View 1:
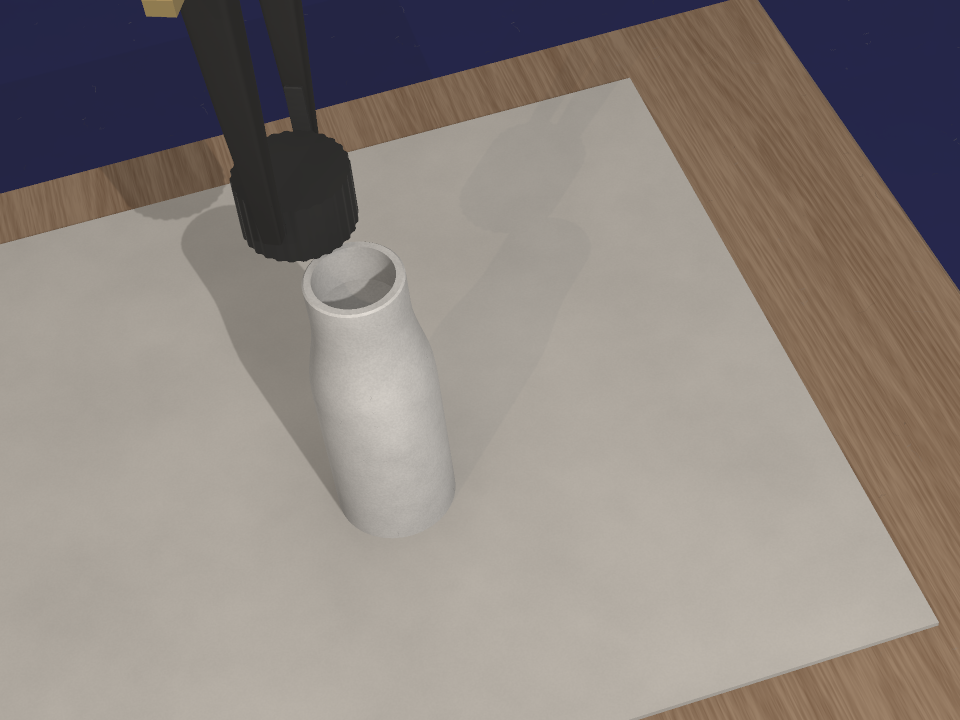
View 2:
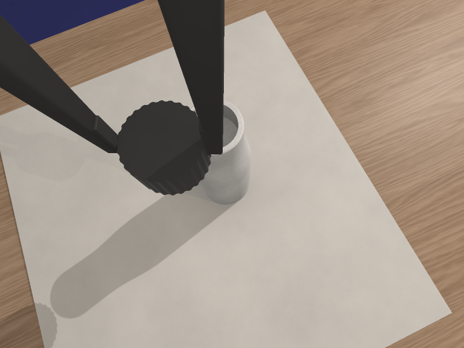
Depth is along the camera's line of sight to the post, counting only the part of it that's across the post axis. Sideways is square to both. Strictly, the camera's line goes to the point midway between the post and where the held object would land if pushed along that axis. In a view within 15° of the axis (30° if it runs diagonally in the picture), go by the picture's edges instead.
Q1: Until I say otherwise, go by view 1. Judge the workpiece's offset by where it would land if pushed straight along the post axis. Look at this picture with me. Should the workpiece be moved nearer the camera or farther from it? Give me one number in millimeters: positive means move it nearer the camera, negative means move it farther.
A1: +25 mm
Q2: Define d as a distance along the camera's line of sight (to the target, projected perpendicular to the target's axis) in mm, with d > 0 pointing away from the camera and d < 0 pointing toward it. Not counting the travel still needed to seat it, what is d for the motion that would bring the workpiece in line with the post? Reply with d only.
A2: -25
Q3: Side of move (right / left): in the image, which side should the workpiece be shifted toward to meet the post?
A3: Right
